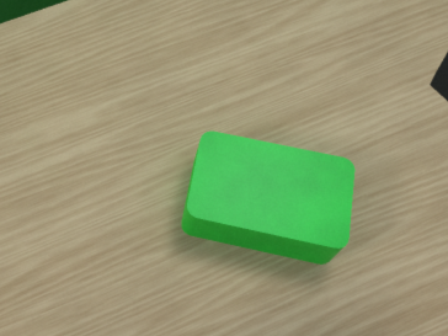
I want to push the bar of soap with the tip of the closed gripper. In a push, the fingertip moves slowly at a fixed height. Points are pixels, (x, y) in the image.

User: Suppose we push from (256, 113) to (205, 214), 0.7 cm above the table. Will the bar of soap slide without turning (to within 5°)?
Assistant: No
